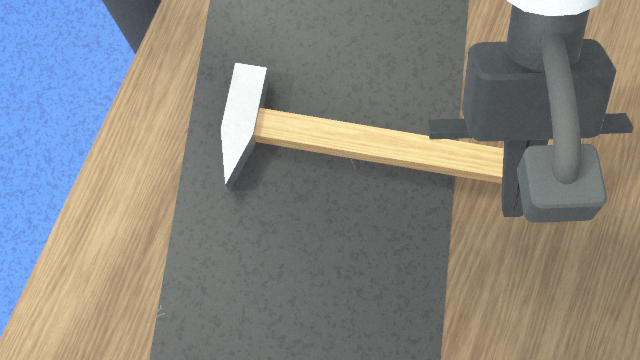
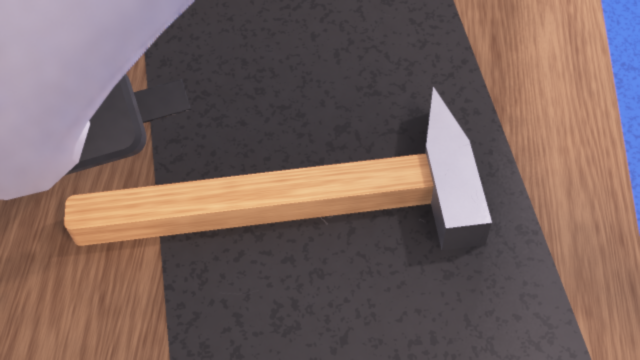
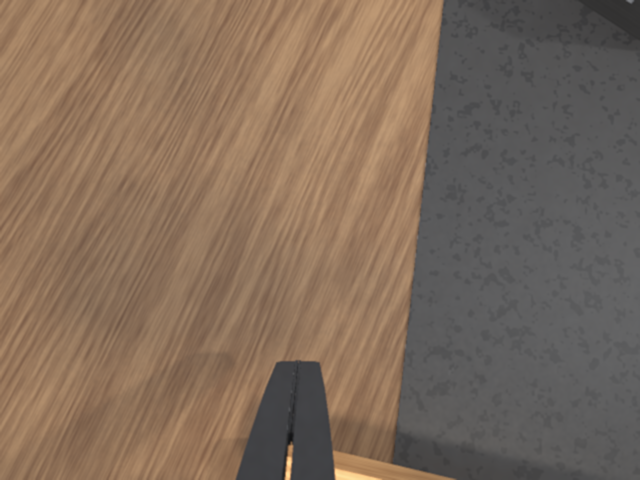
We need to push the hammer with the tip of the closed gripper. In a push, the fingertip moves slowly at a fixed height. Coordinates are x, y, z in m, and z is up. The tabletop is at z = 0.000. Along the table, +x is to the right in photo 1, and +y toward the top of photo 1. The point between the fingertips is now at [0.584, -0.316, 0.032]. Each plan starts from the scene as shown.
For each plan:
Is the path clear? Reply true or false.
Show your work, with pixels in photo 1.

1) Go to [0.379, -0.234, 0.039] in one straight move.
Path of the gripper's tip: [512, 215] to [236, 107]
Height above the table: 0.032 m to 0.039 m
Nothing is in the way.
Answer: true

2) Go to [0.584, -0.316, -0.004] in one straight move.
Path of the gripper's tip: [512, 215] to [501, 224]
Height above the table: 0.032 m to -0.004 m
After 0.031 m, a finger hits the table at [503, 220].
Answer: false

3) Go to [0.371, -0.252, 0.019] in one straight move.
Path of the gripper's tip: [512, 215] to [228, 138]
Height above the table: 0.032 m to 0.019 m
After 0.196 m, a finger hits the hammer at [250, 137].
Answer: false

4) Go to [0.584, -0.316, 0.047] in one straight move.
Path of the gripper's tip: [512, 215] to [517, 211]
Height above the table: 0.032 m to 0.047 m
Nothing is in the way.
Answer: true

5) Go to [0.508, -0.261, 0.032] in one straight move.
Path of the gripper's tip: [512, 215] to [406, 143]
Height above the table: 0.032 m to 0.032 m
Nothing is in the way.
Answer: true
